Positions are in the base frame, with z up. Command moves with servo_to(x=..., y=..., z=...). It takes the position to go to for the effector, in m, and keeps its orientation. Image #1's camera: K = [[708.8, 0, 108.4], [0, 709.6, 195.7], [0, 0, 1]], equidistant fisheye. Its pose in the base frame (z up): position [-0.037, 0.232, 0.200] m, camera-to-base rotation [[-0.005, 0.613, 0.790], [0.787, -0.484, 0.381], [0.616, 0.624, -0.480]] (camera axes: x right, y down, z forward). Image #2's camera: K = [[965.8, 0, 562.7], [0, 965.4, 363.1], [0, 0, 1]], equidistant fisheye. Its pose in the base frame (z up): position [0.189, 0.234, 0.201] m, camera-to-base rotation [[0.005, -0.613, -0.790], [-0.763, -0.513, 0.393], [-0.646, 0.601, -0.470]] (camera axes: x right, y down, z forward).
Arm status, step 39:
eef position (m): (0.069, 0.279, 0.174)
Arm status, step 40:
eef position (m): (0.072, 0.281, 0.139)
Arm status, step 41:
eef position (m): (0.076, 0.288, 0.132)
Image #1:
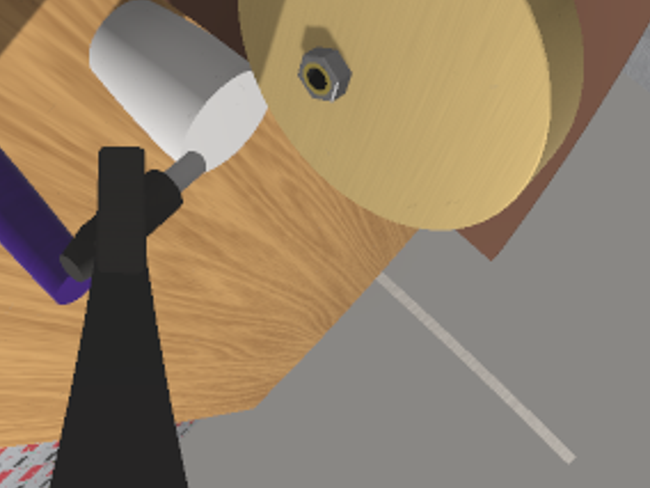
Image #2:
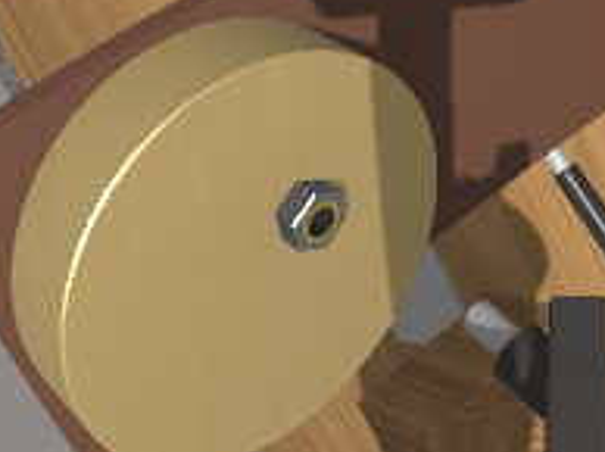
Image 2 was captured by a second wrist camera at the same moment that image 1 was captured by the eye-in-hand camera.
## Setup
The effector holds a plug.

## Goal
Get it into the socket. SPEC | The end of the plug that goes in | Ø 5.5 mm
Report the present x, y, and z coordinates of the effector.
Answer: (0.076, 0.288, 0.132)
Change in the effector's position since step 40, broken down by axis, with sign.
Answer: (0.004, 0.007, -0.007)
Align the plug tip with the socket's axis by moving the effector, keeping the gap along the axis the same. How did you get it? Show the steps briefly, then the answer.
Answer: Now at (0.076, 0.288, 0.132)
Move by (-0.003, 0.000, 0.000)
x: 0.076 - 0.003 = 0.073
y: 0.288 + 0.000 = 0.288
z: 0.132 + 0.000 = 0.132
Answer: servo_to(x=0.073, y=0.288, z=0.132)
